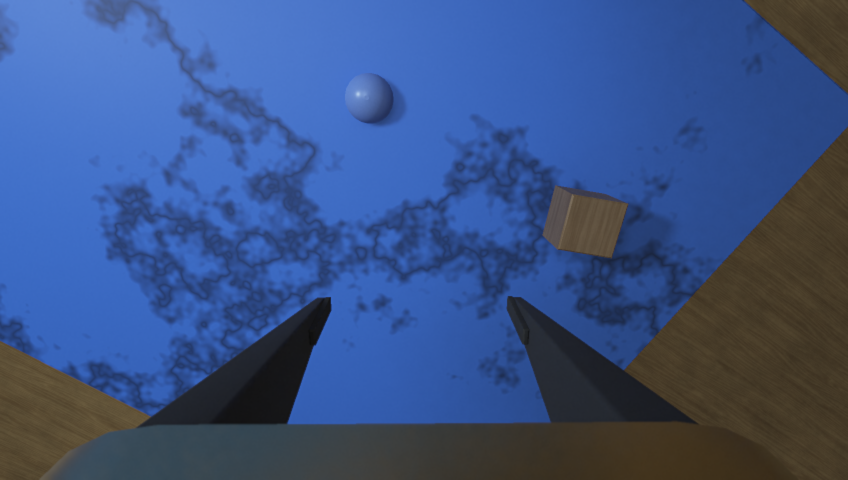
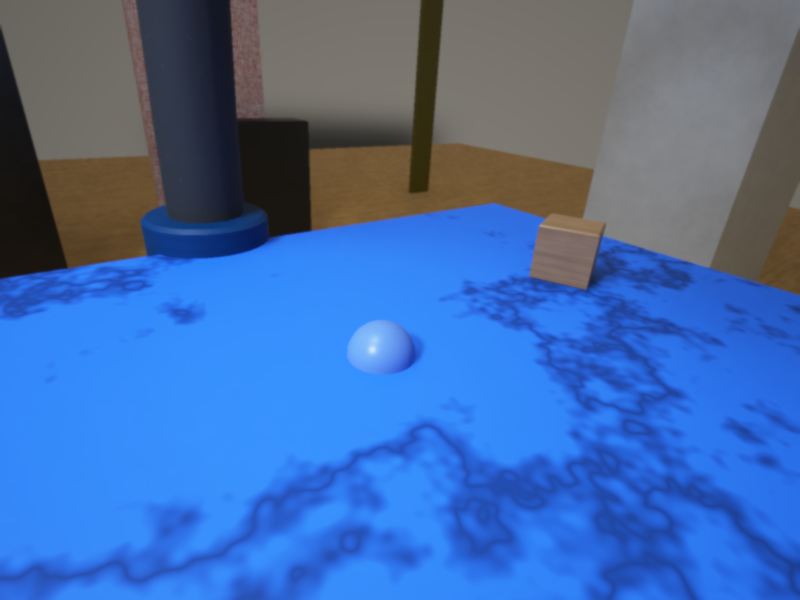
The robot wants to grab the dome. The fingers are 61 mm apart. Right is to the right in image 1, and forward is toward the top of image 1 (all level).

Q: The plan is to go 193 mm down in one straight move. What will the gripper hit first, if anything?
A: The table
